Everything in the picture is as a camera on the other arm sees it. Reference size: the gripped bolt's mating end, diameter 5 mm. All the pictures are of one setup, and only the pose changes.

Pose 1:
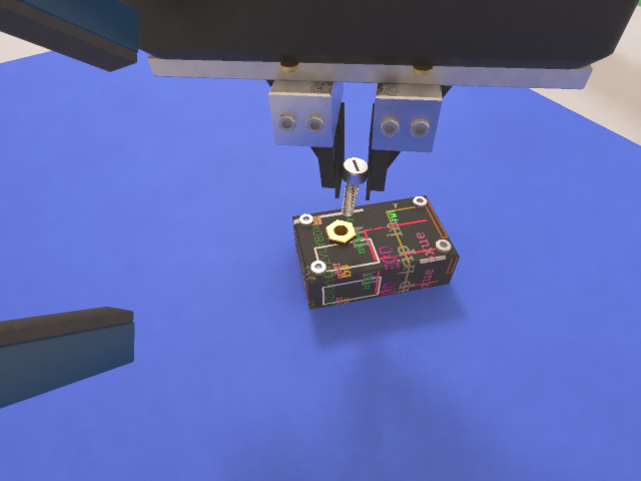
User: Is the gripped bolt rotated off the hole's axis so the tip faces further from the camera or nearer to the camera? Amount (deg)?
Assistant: 1° further
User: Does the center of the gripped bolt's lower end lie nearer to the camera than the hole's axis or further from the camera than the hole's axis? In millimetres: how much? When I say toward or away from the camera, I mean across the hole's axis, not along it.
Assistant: 2.2 mm nearer
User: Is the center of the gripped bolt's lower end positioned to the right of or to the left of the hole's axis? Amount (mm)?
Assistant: 2.4 mm right
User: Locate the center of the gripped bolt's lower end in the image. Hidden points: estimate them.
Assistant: (347, 212)
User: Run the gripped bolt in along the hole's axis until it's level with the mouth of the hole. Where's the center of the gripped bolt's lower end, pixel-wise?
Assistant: (346, 234)

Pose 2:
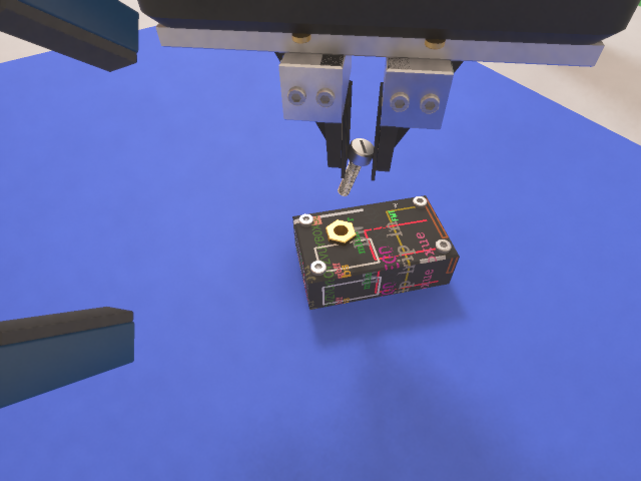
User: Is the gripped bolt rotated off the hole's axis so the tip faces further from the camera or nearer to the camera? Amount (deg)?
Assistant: 4° further
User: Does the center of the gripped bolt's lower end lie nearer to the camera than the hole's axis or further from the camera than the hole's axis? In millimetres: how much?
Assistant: 3.8 mm further
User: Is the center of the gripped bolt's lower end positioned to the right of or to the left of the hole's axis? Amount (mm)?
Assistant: 0.5 mm right
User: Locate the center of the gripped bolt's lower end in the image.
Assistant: (343, 191)
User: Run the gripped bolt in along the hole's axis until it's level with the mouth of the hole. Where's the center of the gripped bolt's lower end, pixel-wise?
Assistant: (342, 224)

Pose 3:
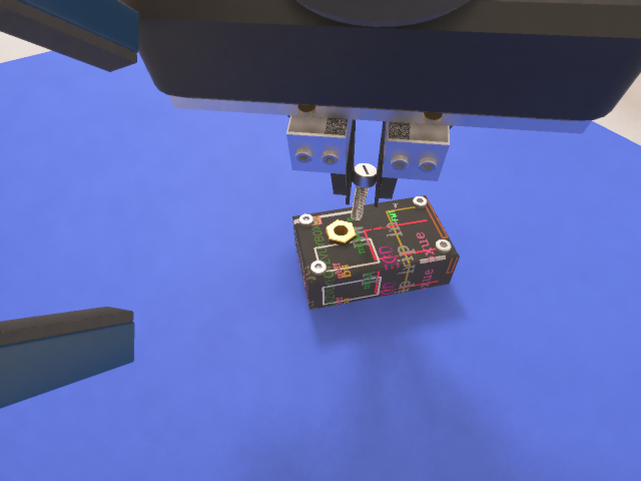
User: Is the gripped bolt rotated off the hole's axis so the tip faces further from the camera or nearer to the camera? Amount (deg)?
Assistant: 4° nearer
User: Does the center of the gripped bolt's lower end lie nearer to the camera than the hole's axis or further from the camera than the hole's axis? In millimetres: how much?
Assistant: 2.8 mm further
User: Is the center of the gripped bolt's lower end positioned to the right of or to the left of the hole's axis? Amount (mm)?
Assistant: 6.3 mm right
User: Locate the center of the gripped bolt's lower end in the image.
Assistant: (356, 217)
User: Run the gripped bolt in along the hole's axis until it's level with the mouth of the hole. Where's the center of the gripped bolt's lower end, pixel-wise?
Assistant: (355, 226)

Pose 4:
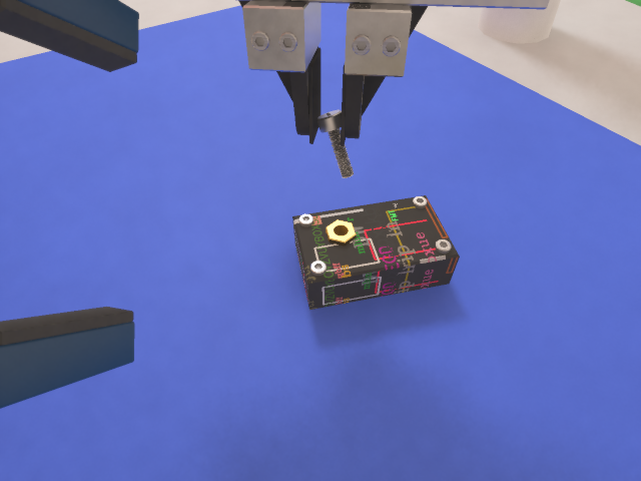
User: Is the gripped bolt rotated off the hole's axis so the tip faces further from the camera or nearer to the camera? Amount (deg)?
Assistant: 21° nearer
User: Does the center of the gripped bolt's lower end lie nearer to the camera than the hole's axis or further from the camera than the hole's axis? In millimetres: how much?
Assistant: 4.1 mm further
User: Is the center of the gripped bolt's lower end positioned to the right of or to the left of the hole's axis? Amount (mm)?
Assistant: 2.0 mm right
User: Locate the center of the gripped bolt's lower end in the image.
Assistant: (348, 175)
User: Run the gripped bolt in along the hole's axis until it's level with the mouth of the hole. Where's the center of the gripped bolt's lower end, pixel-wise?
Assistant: (345, 223)
